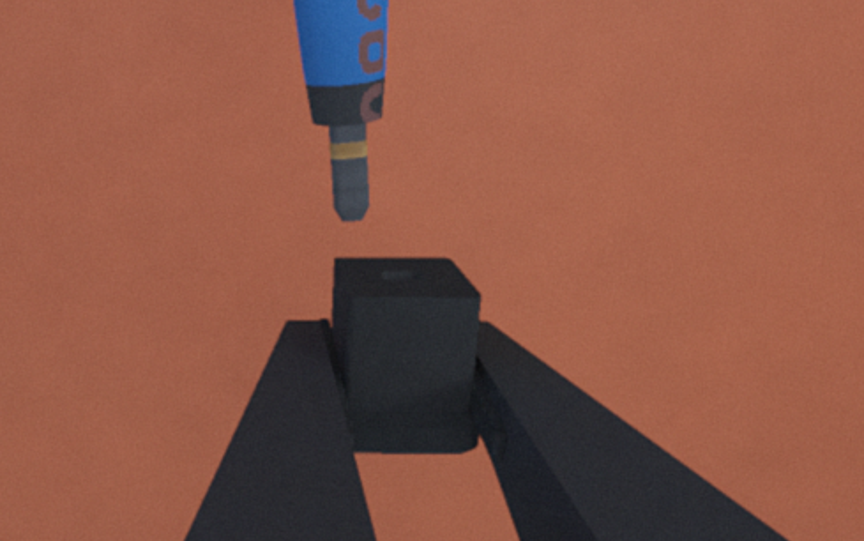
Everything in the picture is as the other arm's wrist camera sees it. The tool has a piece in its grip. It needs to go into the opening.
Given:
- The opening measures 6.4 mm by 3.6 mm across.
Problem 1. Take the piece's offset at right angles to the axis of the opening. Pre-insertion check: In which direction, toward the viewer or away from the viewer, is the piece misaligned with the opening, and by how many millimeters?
Away from the viewer, 9 mm
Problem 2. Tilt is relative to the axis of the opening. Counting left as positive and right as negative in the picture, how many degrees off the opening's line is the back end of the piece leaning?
5°
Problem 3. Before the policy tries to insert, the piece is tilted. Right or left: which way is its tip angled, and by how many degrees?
Right, 5 degrees
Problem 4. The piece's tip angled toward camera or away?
away
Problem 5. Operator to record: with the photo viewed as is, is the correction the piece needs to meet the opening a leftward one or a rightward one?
Rightward
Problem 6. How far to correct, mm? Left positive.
-8 mm
